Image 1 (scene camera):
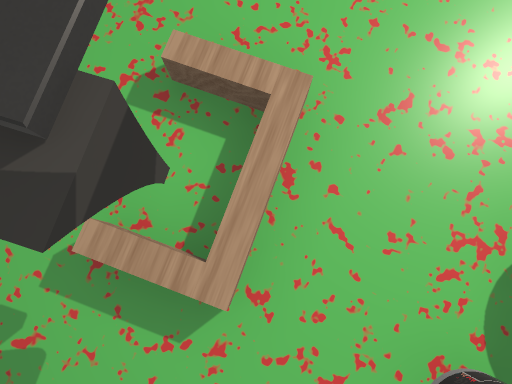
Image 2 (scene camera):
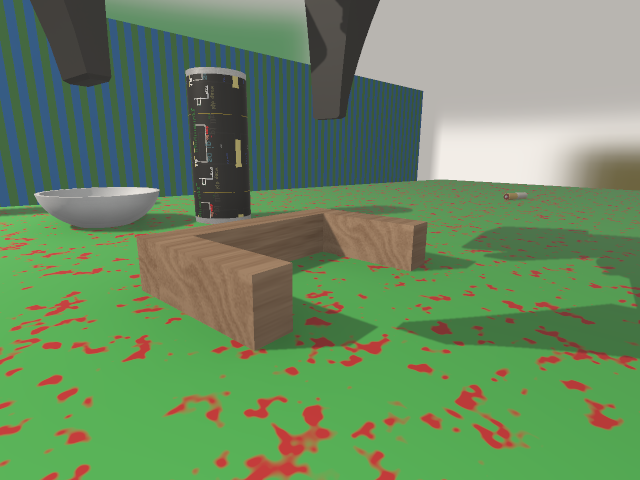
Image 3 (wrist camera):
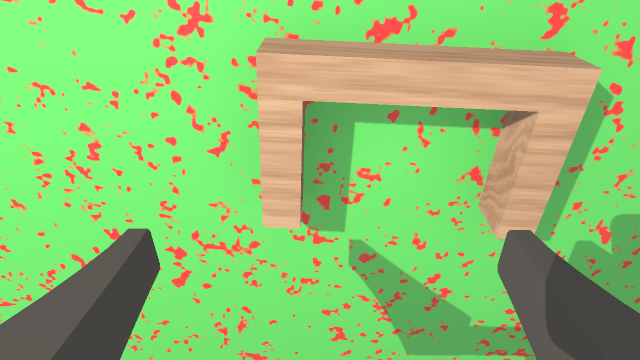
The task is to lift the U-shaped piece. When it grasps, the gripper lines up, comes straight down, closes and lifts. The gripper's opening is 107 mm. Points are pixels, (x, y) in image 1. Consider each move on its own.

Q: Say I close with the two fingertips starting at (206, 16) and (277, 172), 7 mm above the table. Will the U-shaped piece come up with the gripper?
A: No

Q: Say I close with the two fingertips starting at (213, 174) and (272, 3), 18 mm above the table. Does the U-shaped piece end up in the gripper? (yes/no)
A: yes

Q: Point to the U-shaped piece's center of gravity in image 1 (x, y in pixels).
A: (221, 173)

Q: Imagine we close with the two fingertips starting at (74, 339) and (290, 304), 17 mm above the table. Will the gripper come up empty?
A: Yes.

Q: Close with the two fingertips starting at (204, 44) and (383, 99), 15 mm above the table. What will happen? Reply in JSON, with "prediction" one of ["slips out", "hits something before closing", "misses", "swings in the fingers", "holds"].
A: {"prediction": "hits something before closing"}

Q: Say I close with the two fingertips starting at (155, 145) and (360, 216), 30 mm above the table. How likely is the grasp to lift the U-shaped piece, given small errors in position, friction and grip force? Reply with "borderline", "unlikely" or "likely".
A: unlikely
